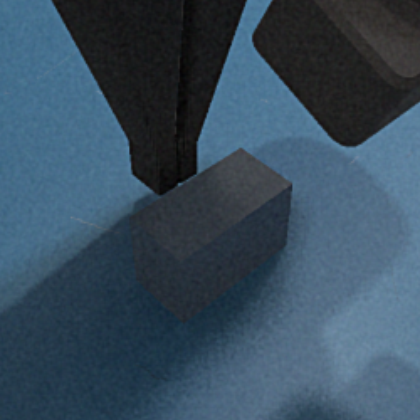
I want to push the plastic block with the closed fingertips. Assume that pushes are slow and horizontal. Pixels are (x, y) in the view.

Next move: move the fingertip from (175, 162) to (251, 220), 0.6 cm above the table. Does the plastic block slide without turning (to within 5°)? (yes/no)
no
